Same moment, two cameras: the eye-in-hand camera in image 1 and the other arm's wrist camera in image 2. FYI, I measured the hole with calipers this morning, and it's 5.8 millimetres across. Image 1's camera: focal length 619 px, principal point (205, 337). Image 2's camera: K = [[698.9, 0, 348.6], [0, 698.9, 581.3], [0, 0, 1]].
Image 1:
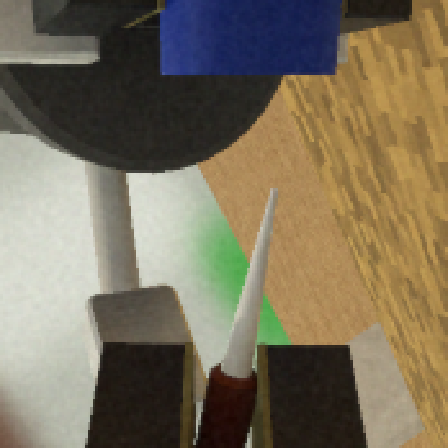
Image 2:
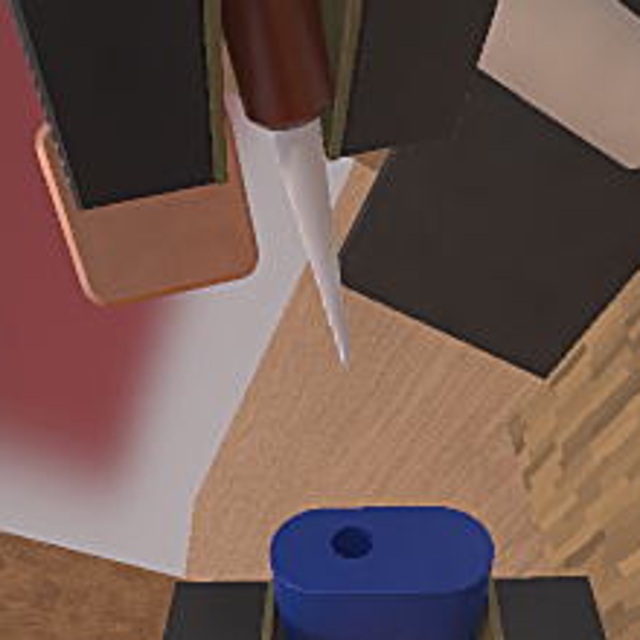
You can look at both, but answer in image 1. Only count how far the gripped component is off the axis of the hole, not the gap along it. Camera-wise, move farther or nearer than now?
Farther
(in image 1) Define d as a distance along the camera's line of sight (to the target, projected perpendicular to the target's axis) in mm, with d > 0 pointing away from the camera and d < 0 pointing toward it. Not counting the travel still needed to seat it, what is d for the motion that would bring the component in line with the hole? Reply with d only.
16.0
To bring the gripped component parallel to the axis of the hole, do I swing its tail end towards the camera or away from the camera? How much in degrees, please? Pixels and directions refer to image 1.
0.3° towards
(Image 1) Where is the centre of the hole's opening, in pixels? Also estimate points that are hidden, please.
(231, 74)
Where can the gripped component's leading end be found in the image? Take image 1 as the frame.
(275, 188)
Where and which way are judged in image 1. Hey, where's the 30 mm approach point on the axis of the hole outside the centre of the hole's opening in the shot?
(228, 254)
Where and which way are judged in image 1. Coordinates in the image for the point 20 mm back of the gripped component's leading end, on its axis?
(248, 313)
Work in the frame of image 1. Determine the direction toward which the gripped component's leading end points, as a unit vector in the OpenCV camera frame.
[0.17, -0.90, -0.40]
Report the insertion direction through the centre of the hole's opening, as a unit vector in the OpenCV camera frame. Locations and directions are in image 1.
[0.01, -0.92, -0.39]
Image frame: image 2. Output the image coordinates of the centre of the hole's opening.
(352, 542)
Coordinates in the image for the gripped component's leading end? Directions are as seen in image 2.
(347, 365)
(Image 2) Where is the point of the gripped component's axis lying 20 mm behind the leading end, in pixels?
(315, 218)
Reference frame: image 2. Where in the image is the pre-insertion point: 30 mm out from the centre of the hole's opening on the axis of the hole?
(345, 346)
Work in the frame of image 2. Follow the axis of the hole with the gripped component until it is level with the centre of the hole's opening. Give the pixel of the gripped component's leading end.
(350, 452)
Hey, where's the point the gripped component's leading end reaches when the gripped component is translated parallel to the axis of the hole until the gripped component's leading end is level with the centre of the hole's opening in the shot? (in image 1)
(280, 75)
